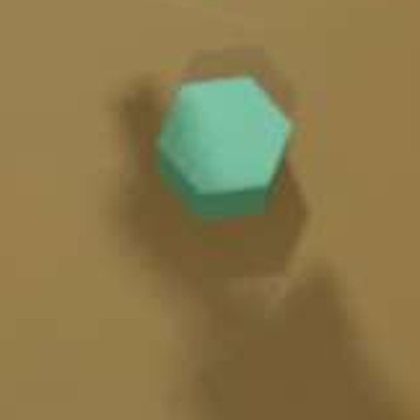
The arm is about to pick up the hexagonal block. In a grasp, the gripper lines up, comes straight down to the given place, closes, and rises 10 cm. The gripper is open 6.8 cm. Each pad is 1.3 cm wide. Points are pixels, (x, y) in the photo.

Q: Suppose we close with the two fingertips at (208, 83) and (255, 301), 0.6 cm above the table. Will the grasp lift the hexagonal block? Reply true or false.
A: true
